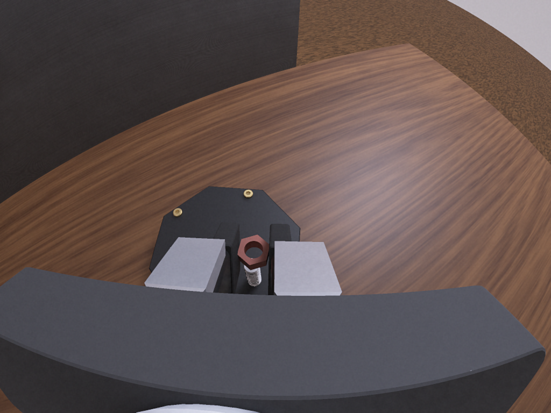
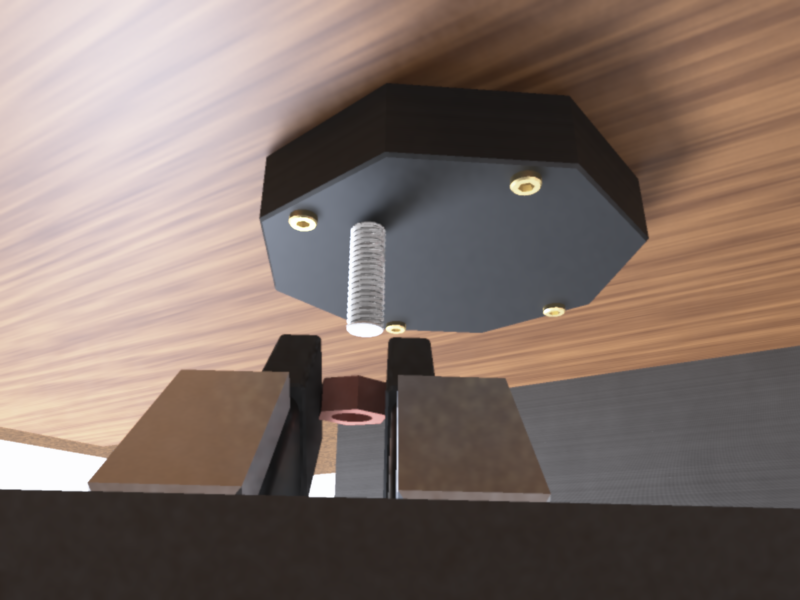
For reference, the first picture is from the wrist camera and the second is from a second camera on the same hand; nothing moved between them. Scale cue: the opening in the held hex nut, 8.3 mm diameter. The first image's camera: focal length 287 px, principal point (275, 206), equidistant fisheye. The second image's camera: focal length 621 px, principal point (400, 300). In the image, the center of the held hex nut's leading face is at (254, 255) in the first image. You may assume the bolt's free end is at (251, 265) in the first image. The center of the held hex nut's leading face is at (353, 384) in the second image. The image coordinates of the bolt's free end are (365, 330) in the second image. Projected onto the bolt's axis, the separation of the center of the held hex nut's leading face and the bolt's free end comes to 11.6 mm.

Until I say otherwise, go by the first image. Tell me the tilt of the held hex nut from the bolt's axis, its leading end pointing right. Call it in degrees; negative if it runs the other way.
-1
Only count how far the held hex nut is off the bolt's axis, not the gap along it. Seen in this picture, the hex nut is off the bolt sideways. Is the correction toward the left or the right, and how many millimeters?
Toward the left, 2.1 mm
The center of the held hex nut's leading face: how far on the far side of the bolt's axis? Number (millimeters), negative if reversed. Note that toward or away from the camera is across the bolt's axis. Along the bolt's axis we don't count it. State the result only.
+0.2
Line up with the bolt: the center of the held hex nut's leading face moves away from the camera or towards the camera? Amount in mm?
towards, 0.2 mm
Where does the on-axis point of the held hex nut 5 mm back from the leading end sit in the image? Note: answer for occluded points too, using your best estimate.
(253, 251)
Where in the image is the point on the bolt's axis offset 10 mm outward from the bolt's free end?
(250, 258)
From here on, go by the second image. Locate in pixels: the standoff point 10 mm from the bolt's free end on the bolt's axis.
(363, 376)
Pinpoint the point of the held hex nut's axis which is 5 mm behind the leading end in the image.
(352, 408)
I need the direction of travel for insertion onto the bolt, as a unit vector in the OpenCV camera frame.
[0.01, -0.91, 0.41]
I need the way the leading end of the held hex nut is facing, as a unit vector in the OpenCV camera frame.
[0.02, -0.92, 0.39]
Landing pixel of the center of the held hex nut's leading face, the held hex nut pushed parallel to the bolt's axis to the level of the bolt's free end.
(355, 331)
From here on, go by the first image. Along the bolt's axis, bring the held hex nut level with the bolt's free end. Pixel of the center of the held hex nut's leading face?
(255, 264)
